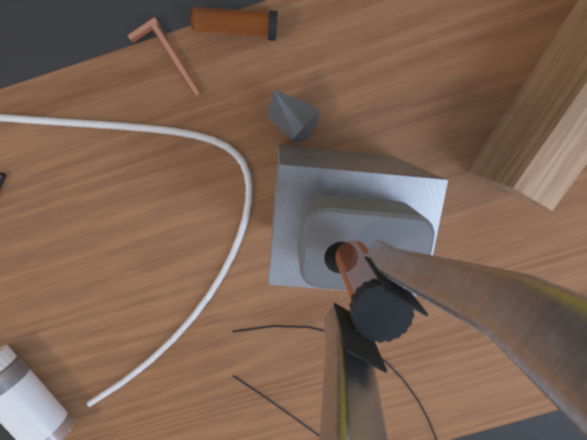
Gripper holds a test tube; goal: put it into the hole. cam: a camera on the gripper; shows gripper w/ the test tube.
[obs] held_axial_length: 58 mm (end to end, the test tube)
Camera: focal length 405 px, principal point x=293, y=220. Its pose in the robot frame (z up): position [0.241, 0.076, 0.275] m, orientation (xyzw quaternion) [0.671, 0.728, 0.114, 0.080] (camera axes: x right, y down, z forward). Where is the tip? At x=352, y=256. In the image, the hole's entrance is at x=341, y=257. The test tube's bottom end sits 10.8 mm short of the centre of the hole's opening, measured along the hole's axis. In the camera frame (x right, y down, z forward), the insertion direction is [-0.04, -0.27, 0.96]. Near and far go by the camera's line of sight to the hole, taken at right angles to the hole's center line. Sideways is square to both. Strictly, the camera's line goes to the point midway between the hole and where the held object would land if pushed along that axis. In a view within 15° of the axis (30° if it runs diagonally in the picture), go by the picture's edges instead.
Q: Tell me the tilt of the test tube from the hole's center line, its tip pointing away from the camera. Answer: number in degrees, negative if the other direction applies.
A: 4

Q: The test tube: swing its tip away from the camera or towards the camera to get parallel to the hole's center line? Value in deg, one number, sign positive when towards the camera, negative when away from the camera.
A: 4

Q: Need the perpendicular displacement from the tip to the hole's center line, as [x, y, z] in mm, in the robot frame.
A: [5.0, -2.9, 0.0]

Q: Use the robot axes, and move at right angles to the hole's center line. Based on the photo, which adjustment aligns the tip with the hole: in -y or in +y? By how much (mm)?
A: -y, 2.9 mm

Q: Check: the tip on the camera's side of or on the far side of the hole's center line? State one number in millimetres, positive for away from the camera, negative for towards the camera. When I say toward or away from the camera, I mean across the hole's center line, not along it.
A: -2.9

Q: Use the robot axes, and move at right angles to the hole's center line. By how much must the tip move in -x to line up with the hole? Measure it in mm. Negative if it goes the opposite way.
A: -5.0

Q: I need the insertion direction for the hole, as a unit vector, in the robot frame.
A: [0.00, 0.00, -1.00]

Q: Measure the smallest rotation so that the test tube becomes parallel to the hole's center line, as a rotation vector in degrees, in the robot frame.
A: [-1, 3, 0]
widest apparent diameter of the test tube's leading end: 31 px
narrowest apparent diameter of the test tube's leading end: 29 px
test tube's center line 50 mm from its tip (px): x=377, y=302
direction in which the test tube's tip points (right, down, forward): [-0.02, -0.21, 0.98]
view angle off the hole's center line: 23 degrees
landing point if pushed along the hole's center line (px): x=348, y=248
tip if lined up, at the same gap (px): x=344, y=266
